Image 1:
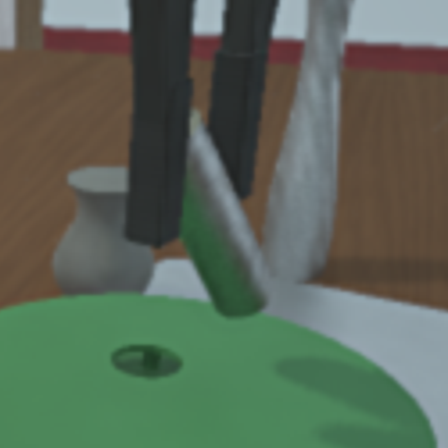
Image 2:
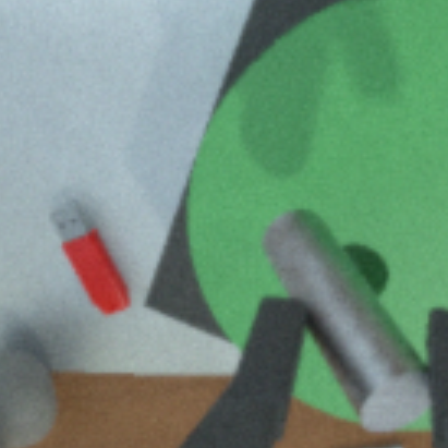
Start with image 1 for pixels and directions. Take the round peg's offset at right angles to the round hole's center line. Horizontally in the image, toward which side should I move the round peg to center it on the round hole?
The left.

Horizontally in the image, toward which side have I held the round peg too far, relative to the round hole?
The right.

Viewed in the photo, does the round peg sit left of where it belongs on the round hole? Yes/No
No

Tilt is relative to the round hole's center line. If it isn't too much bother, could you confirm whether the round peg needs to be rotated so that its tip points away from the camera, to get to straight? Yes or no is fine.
No

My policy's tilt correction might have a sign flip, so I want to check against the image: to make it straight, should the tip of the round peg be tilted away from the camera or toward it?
The tip should be tilted toward the camera.

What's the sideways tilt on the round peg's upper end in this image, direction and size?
Left, 23.3°

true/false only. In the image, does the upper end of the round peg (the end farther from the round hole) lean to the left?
true
